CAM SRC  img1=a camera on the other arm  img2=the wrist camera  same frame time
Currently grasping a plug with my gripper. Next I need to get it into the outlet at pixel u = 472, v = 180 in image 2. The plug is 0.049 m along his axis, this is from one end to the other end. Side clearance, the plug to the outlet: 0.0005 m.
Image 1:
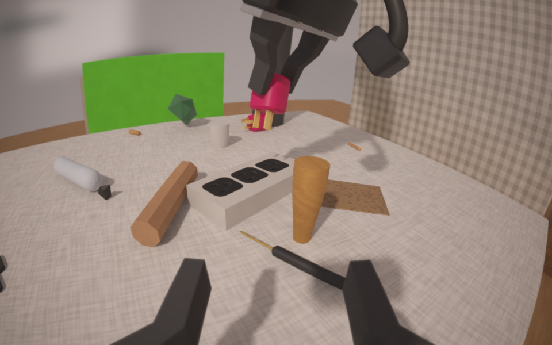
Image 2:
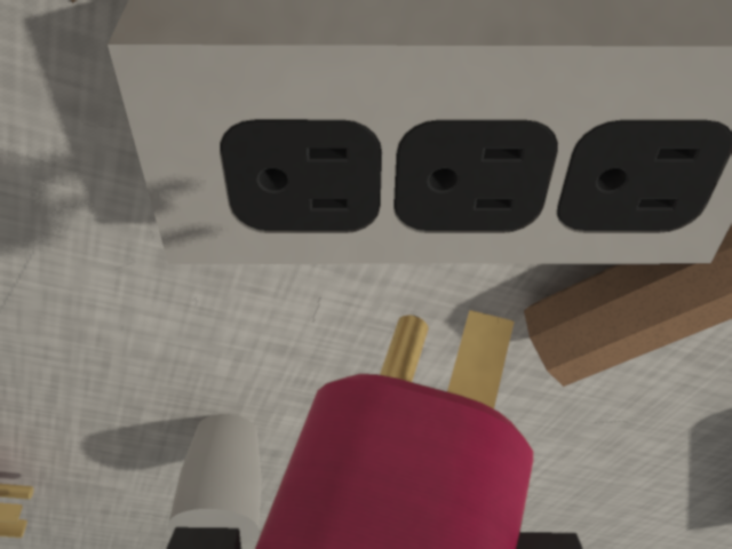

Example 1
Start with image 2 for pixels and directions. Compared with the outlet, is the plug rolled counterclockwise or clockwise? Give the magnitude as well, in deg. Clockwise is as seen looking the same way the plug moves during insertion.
counterclockwise, 1 degree

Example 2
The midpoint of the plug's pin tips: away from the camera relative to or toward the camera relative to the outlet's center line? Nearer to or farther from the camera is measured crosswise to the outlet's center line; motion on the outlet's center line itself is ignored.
toward

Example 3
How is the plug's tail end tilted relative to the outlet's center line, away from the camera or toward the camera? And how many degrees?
away, 3 degrees

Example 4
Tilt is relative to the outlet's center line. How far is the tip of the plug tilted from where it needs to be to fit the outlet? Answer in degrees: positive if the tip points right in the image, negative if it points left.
+19°

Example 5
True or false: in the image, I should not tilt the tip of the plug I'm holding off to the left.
False

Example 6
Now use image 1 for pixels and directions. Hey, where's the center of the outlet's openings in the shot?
(249, 174)

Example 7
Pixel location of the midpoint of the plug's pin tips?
(264, 129)

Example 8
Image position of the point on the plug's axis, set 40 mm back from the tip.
(271, 86)

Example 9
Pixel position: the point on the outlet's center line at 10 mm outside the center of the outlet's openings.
(249, 164)

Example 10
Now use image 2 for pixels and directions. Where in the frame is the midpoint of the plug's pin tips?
(452, 331)

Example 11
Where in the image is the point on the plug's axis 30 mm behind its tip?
(396, 528)

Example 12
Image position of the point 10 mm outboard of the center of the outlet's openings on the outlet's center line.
(478, 214)

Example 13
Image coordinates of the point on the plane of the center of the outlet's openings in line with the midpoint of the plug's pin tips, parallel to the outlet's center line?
(430, 149)

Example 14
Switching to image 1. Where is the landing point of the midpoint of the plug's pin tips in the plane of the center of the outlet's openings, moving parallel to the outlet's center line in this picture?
(262, 174)

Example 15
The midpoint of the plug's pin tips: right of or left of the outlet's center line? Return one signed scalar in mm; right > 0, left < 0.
11.9
